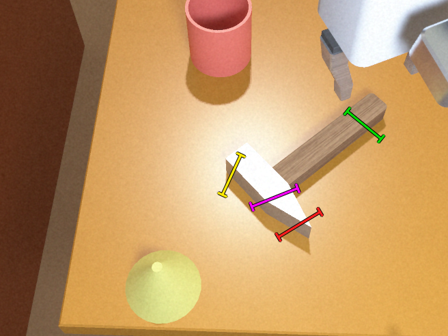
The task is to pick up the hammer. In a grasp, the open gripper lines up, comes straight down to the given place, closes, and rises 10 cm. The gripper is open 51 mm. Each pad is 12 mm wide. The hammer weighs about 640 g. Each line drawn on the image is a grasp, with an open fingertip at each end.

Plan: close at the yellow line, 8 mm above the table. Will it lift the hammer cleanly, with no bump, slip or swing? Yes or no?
No
